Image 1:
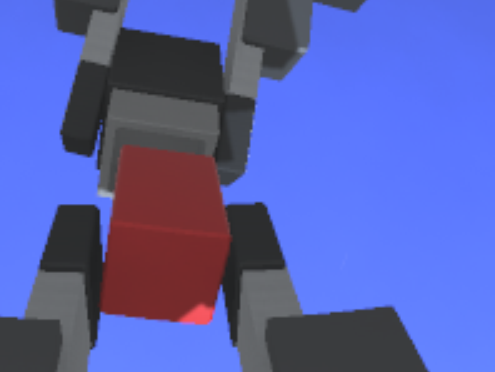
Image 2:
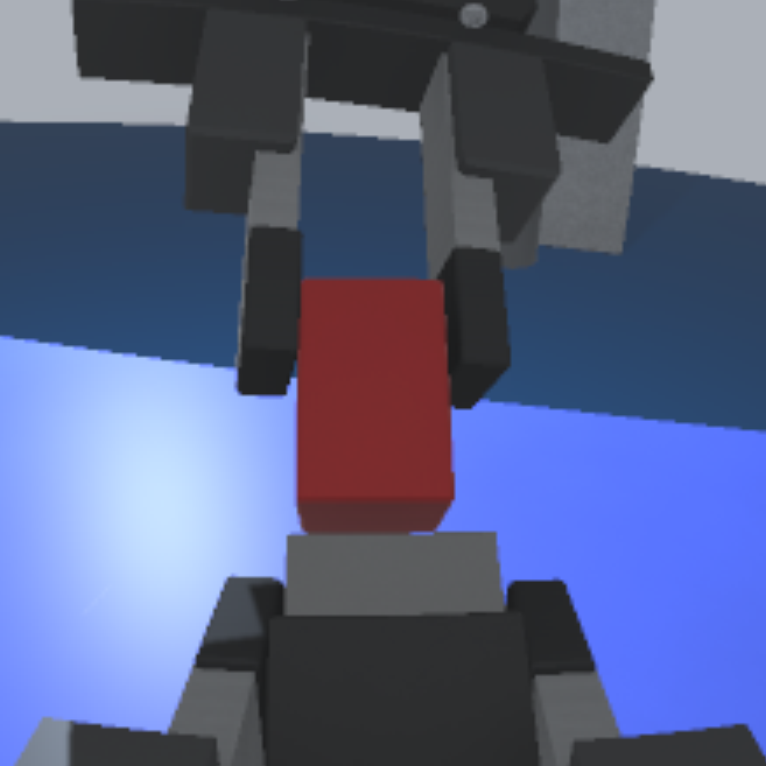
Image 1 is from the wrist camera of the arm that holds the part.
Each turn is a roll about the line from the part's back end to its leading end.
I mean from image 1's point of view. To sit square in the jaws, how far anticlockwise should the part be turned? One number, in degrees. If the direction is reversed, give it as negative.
9
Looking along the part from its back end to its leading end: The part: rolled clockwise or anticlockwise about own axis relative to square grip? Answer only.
Clockwise
